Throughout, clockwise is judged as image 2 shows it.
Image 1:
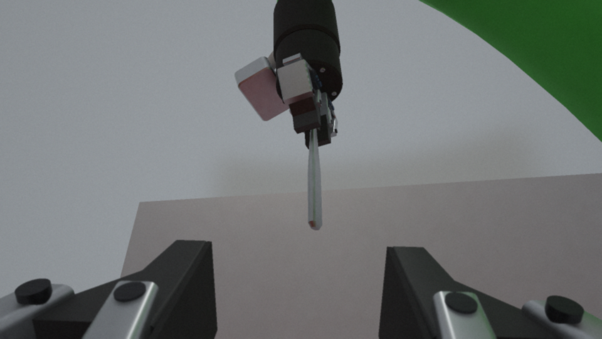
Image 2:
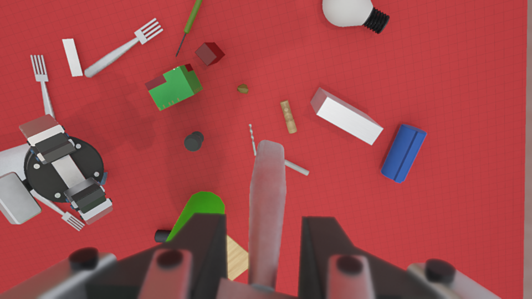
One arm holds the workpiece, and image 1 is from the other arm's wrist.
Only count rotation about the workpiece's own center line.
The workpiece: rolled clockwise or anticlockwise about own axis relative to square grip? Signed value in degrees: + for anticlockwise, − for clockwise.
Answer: -14.6
